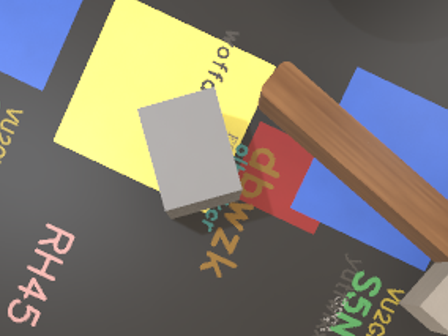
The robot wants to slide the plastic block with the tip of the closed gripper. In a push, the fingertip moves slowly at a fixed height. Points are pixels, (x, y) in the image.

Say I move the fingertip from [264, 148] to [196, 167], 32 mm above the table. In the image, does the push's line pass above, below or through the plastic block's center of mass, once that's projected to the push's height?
Below it

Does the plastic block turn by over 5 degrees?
Yes
